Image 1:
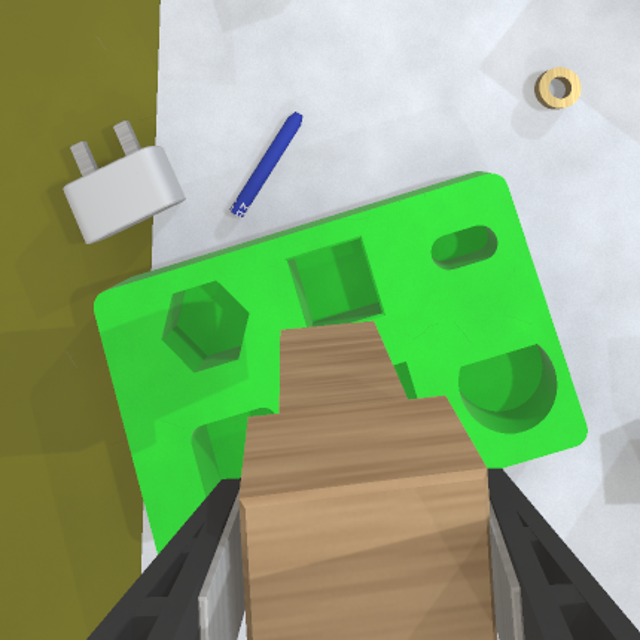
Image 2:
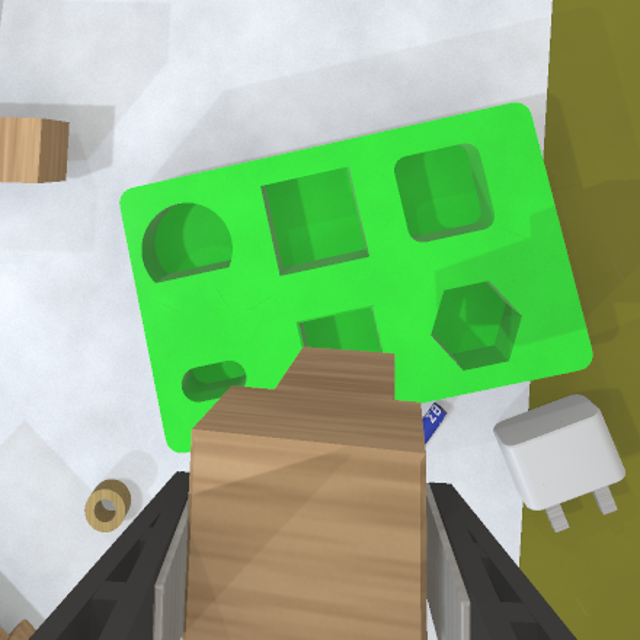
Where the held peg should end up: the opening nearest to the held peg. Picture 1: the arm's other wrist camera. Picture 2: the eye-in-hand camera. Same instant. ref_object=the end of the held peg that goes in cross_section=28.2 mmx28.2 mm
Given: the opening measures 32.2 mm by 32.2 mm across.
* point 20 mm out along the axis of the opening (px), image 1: (331, 299)
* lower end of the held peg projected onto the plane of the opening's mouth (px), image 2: (339, 330)
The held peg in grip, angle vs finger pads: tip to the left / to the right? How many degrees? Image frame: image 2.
right, 8°
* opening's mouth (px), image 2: (344, 353)
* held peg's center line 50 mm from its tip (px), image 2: (327, 472)
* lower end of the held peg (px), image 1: (330, 372)
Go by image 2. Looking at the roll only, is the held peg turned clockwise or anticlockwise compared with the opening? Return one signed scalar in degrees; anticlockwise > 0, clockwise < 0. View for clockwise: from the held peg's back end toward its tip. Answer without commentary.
-14
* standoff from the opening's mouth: 69.9 mm
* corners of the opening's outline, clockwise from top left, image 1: (286, 260), (359, 238), (382, 313), (308, 336)
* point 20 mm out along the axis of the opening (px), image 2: (346, 370)
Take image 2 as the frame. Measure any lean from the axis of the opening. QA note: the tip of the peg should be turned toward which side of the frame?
Left
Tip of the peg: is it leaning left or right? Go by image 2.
Right.
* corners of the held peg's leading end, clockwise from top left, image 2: (303, 346), (394, 353), (394, 453), (300, 443)
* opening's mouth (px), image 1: (334, 287)
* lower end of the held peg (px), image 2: (347, 398)
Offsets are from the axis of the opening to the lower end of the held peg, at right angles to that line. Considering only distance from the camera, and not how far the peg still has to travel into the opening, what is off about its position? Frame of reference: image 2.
It is too close to the camera
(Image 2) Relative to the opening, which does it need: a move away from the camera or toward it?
away
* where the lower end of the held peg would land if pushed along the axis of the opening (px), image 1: (340, 310)
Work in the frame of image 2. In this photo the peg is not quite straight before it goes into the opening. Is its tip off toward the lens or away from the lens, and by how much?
Away from the lens, 5°
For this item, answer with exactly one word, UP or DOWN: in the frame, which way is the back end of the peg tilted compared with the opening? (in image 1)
DOWN
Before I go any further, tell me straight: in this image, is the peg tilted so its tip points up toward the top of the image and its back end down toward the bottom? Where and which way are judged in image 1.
Yes
